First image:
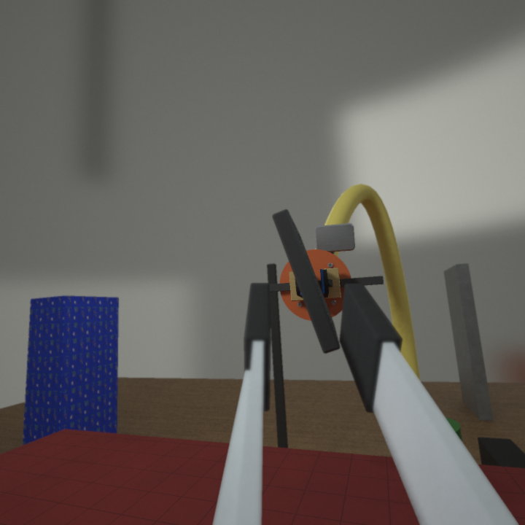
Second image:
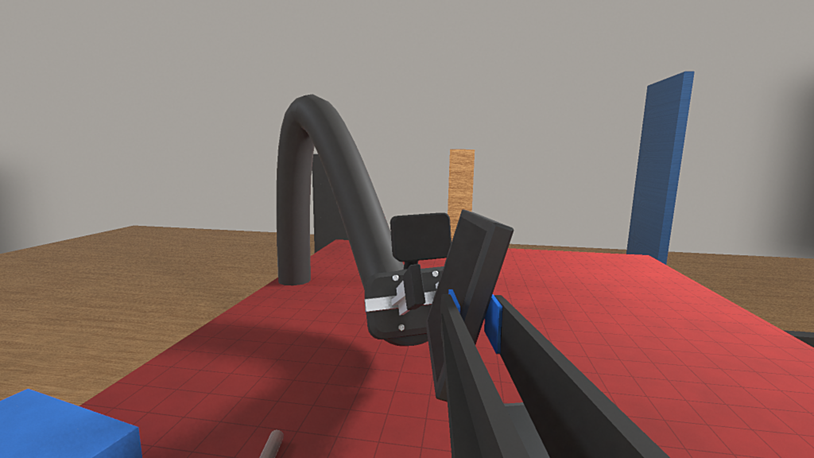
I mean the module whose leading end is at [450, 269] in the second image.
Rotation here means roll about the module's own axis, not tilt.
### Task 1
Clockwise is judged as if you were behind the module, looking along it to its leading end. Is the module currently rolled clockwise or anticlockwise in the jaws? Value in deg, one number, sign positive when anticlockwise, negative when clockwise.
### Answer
-16
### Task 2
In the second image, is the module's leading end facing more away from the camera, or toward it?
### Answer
Away
